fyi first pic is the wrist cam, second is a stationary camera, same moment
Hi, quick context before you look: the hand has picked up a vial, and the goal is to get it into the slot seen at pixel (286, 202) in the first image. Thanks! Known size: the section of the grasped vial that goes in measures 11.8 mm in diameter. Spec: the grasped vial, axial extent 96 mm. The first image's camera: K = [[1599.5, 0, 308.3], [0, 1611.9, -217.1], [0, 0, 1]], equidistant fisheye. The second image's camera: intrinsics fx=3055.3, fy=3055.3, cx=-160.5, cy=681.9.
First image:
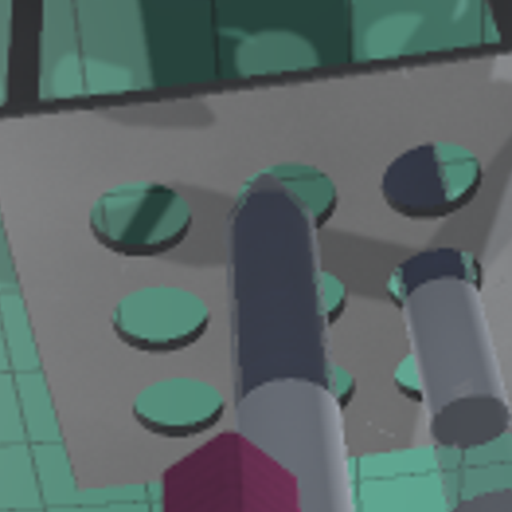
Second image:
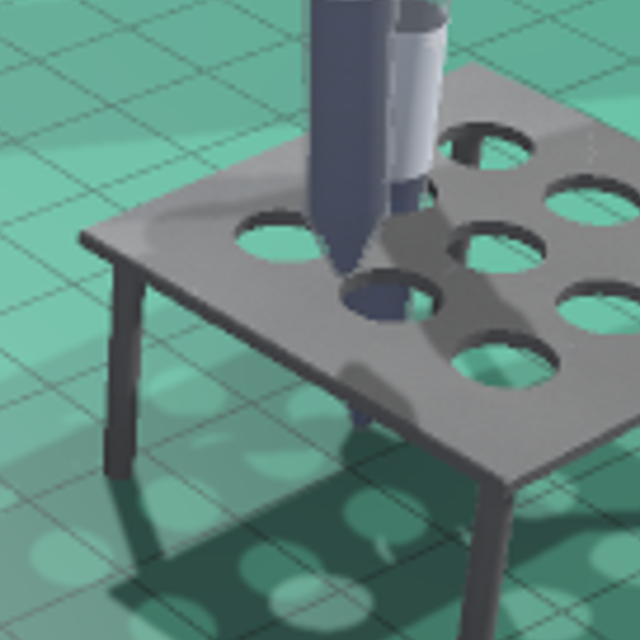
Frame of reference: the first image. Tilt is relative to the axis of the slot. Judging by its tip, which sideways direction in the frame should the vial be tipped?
Left
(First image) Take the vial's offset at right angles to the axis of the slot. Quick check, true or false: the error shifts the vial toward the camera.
True
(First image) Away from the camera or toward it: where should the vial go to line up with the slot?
Away from it
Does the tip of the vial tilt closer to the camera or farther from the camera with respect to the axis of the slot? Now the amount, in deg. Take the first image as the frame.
farther, 8°
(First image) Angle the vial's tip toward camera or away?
toward
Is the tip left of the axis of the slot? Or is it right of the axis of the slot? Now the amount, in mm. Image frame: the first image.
left, 2.5 mm
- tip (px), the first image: (265, 181)
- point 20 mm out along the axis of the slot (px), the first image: (301, 299)
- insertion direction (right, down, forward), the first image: [-0.11, -0.46, 0.88]
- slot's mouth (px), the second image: (391, 295)
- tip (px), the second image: (344, 273)
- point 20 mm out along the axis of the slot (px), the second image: (406, 171)
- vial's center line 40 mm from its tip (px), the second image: (349, 25)
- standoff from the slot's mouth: 10.0 mm
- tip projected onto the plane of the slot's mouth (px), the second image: (338, 335)
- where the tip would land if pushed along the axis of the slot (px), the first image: (259, 135)
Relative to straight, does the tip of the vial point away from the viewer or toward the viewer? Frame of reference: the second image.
away
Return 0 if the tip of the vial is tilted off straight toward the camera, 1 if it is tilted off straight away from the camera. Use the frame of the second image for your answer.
1
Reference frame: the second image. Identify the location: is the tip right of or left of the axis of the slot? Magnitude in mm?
left, 6.8 mm
